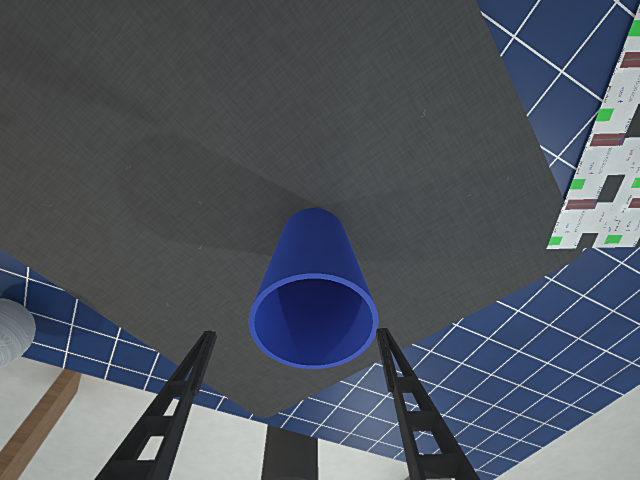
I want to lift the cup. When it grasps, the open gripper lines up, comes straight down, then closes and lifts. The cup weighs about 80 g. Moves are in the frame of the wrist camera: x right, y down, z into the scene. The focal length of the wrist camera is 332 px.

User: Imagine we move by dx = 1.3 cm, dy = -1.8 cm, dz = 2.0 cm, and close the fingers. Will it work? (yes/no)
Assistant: no

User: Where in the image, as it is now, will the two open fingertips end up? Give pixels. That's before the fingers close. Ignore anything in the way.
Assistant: [253, 289] and [394, 287]

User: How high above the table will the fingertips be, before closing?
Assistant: 12.1 cm

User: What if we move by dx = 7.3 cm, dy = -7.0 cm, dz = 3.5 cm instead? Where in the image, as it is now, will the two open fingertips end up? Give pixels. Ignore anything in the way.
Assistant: [360, 195] and [491, 194]

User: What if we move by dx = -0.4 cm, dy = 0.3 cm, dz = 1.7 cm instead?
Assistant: [219, 329] and [362, 327]
